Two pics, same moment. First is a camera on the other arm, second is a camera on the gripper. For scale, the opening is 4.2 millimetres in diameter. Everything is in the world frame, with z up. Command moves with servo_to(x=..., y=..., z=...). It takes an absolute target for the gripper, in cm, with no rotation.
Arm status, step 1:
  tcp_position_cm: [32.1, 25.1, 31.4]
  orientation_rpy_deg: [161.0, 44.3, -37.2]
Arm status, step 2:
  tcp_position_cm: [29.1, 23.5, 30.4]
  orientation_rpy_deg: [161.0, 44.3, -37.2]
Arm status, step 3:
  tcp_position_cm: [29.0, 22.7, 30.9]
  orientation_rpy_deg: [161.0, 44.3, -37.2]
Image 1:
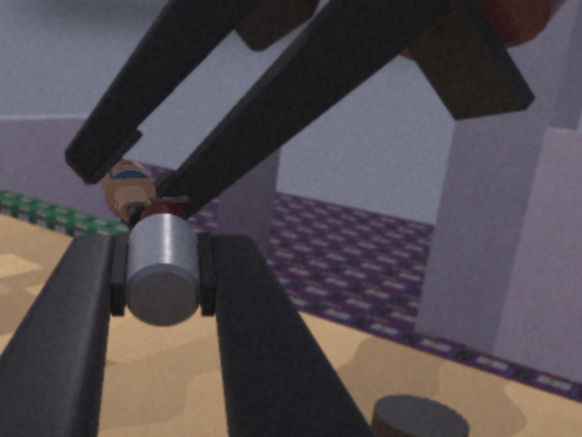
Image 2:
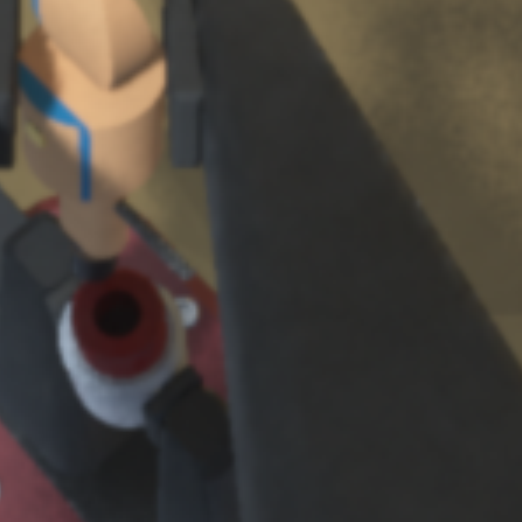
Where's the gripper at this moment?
[29.0, 22.7, 30.9]
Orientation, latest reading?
[161.0, 44.3, -37.2]
